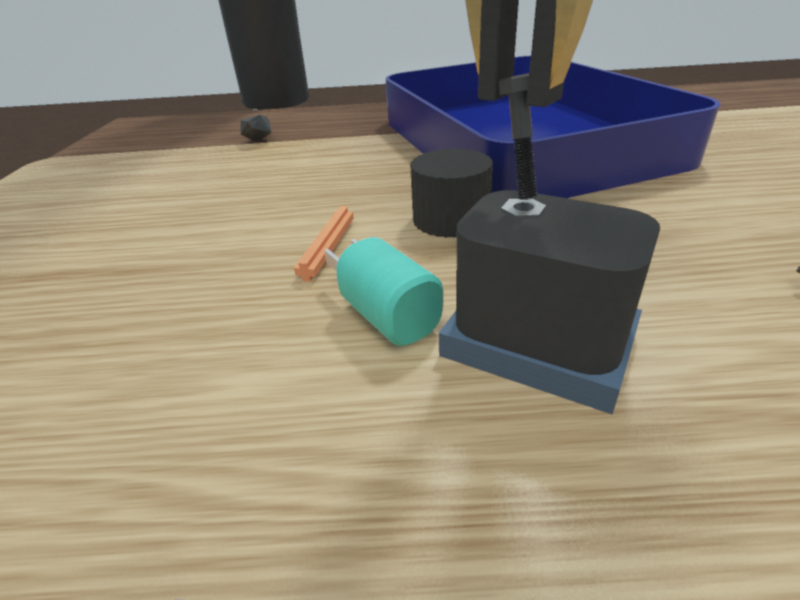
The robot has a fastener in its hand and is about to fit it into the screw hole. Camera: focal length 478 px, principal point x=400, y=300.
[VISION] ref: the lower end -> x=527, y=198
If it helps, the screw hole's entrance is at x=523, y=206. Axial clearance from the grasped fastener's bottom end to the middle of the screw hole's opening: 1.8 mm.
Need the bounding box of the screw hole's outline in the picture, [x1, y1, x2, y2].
[513, 202, 534, 211]
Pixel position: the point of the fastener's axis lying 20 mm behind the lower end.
x=522, y=131
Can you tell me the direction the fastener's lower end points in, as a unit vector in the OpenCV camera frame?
[0.18, 0.92, 0.35]
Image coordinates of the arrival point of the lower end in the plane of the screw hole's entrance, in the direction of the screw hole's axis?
x=527, y=203
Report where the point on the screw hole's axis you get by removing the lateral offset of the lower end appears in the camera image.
x=524, y=201
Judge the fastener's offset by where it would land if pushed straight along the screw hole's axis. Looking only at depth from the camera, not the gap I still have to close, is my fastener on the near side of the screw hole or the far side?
It's on the far side.
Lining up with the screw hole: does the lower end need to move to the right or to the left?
Left
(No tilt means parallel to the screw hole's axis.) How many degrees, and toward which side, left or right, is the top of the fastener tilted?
11 degrees, left
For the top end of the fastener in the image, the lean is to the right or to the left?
left
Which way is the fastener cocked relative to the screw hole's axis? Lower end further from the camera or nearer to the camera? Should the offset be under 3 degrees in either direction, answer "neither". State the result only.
Nearer
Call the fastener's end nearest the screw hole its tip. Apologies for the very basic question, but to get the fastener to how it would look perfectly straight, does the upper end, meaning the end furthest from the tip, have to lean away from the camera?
No
